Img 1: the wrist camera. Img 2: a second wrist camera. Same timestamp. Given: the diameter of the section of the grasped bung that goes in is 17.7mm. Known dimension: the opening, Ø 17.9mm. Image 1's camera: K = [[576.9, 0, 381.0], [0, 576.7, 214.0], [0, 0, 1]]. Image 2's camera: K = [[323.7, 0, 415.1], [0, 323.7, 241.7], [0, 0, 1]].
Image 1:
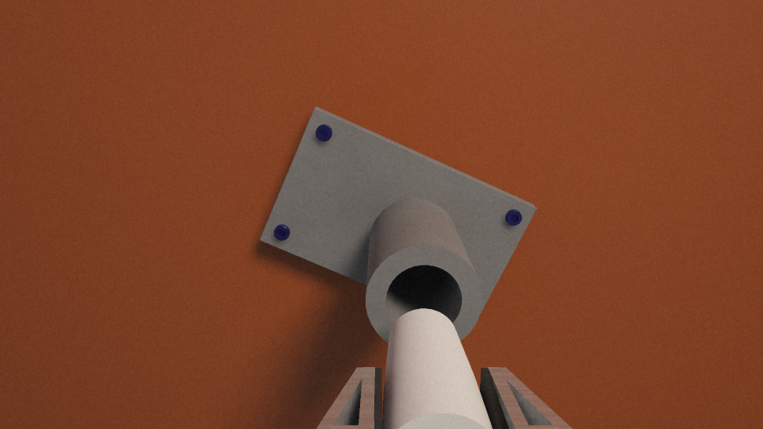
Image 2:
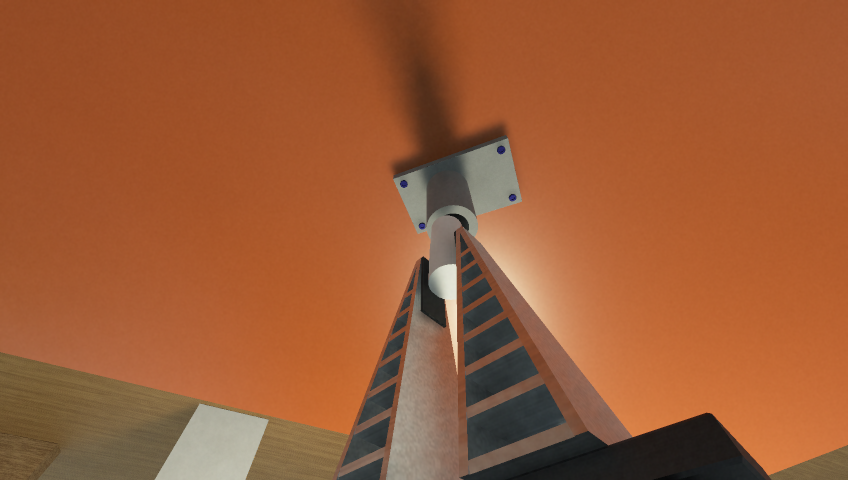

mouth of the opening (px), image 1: [423, 300]
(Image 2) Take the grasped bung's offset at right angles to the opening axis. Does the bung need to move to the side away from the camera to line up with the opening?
Yes
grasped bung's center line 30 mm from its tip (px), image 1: [434, 421]
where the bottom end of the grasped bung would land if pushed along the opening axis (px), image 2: [445, 220]
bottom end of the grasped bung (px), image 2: [446, 228]
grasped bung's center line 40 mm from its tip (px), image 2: [451, 280]
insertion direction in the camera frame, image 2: [0.03, -0.56, 0.83]
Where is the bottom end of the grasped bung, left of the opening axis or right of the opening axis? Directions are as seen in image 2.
left
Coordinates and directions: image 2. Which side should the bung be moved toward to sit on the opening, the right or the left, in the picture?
right
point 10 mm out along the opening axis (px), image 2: [453, 238]
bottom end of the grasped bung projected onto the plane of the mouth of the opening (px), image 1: [420, 324]
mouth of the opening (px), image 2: [452, 228]
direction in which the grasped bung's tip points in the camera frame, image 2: [0.03, -0.56, 0.83]
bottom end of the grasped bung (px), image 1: [423, 340]
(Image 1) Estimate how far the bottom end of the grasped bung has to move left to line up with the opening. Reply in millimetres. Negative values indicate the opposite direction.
-1.6
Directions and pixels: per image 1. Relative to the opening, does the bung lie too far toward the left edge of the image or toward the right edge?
It lies too far toward the left edge.
